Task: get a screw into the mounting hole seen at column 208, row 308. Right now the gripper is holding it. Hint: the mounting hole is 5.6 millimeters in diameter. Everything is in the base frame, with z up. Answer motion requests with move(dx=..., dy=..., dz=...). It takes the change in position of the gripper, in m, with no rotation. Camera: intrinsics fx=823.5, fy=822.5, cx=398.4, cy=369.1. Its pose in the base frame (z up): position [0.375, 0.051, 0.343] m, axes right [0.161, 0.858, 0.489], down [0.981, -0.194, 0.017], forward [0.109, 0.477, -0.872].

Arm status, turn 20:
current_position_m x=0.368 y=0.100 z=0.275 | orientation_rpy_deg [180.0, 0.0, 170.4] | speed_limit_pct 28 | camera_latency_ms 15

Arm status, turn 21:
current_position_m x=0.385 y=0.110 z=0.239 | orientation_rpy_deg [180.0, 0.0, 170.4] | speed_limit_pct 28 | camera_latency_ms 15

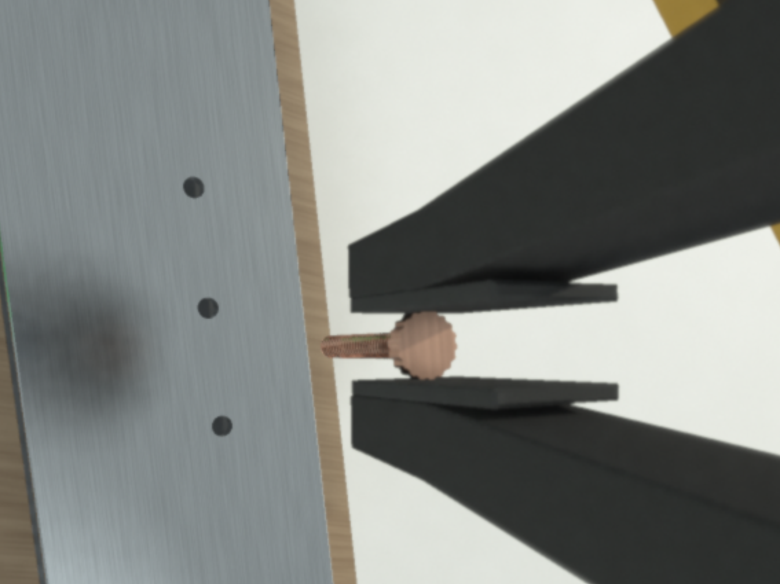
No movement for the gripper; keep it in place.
move(dx=0.000, dy=0.000, dz=0.000)
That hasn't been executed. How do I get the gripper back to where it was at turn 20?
move(dx=-0.017, dy=-0.010, dz=0.036)
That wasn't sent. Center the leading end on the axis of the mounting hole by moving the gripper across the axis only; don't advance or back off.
move(dx=-0.010, dy=0.004, dz=0.000)
